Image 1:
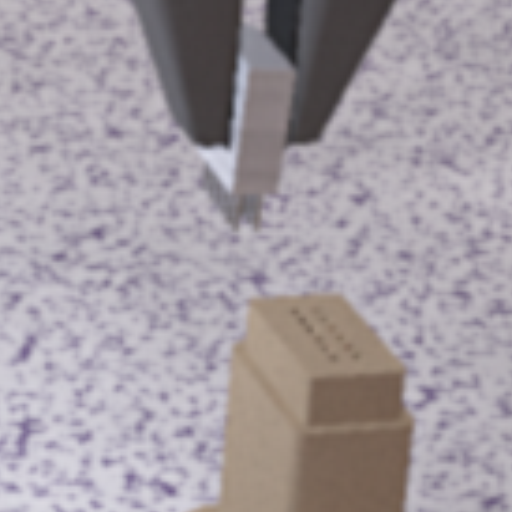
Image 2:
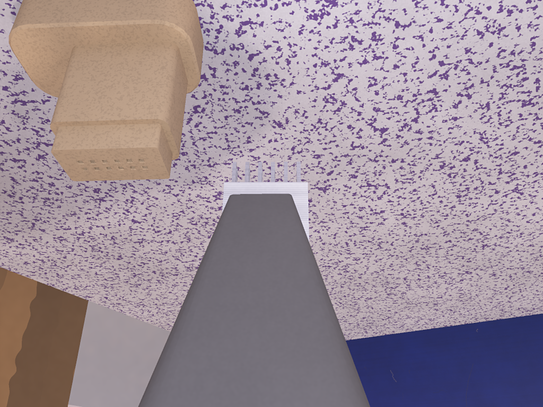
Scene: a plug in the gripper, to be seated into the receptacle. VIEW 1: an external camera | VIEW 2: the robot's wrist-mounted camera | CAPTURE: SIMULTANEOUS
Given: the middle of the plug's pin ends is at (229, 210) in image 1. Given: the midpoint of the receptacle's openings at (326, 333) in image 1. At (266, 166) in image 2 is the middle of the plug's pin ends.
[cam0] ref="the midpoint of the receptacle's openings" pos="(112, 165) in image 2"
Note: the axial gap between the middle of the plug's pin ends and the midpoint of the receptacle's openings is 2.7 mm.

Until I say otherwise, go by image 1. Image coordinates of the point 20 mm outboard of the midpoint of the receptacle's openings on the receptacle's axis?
(337, 212)
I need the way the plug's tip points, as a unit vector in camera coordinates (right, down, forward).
[-0.11, 0.93, 0.34]
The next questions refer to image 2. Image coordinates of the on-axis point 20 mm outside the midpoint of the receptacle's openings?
(100, 227)
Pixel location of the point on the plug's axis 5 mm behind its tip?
(266, 181)
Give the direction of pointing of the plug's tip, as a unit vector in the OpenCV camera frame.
[0.01, -0.89, 0.47]
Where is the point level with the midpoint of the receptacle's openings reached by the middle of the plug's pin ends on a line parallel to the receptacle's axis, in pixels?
(266, 158)
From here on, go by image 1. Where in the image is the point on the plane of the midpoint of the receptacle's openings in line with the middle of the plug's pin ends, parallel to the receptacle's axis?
(227, 225)
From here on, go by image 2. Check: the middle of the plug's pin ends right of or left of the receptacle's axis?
right
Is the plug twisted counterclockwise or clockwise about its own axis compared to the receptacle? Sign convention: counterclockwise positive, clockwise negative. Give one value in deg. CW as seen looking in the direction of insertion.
-1
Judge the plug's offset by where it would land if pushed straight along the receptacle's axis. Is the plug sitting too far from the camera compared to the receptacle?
No
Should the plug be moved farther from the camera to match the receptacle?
Yes
